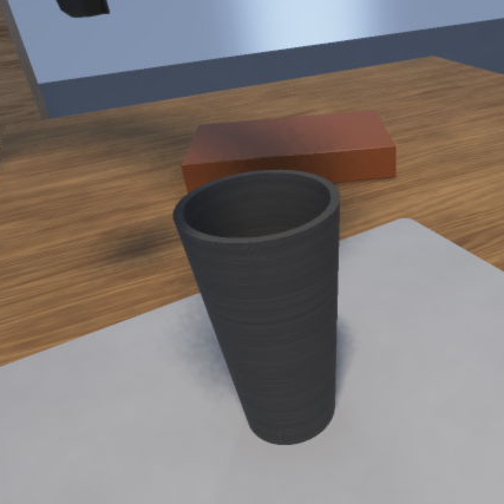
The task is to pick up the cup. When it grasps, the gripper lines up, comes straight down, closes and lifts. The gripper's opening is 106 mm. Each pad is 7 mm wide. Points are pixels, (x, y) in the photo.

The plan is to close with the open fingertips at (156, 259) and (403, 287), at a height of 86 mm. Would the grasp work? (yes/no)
yes
